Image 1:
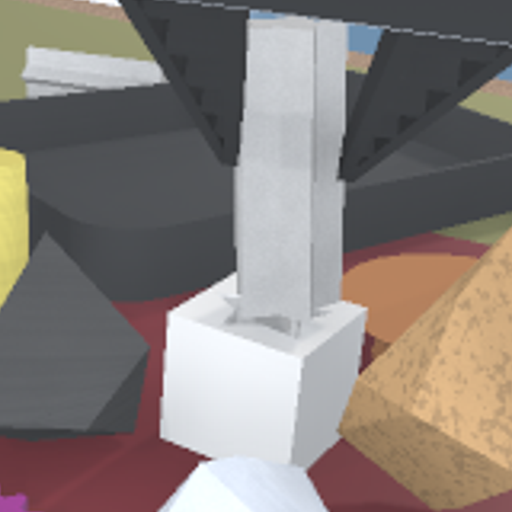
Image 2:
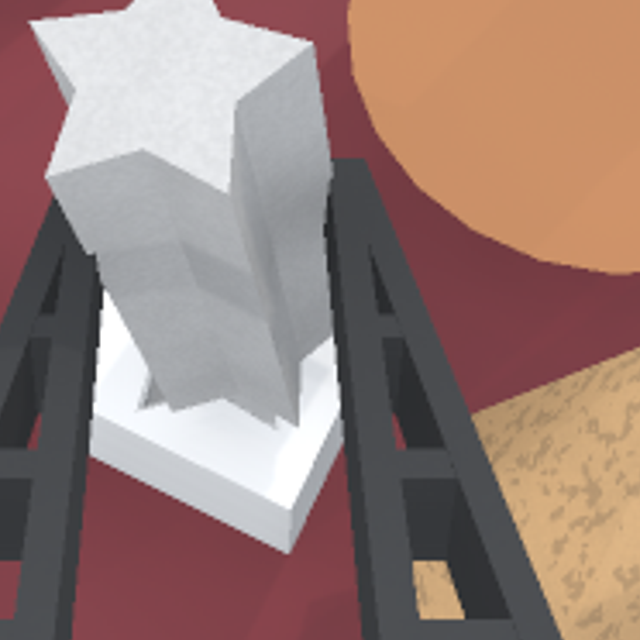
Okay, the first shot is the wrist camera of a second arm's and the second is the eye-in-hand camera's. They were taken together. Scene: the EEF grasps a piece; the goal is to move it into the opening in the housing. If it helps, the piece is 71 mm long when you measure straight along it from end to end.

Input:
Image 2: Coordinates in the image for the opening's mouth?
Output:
(222, 327)
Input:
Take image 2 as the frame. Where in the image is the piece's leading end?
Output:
(248, 337)
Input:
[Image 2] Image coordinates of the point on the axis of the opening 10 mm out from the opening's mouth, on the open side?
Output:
(220, 304)
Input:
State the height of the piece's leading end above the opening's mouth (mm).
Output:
3 mm
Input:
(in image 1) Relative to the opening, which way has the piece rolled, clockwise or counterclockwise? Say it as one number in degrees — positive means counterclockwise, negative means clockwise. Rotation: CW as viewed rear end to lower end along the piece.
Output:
-1
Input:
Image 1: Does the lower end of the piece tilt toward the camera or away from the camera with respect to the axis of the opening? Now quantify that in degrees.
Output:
Toward, 3°
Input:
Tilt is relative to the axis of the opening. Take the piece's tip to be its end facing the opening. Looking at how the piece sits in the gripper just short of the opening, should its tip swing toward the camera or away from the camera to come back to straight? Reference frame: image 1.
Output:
Its tip should swing 3° away from the camera.
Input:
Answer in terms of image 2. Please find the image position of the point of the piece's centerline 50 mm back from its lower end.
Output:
(193, 173)
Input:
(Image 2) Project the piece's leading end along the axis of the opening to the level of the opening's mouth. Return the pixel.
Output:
(249, 344)
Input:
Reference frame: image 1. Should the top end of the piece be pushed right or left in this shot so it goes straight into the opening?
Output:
Right.
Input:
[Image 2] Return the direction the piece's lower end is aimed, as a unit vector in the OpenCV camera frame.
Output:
[0.14, 0.43, 0.89]
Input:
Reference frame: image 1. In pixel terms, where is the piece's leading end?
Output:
(284, 303)
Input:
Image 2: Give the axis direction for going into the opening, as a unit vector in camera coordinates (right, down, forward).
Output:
[0.04, 0.39, 0.92]
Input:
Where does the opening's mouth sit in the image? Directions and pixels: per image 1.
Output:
(269, 310)
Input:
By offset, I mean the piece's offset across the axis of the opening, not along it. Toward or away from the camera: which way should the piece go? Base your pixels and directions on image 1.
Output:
Away from the camera
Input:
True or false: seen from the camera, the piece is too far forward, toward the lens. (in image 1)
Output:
True
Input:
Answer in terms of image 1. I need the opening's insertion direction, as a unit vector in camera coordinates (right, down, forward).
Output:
[-0.08, 0.92, 0.38]
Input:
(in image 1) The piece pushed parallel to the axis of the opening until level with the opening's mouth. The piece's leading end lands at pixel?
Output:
(283, 316)
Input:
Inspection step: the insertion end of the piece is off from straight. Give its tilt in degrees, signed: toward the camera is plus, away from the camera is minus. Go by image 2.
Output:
4°
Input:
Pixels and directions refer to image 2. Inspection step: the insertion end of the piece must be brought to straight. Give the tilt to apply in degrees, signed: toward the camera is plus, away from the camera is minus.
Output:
-4°
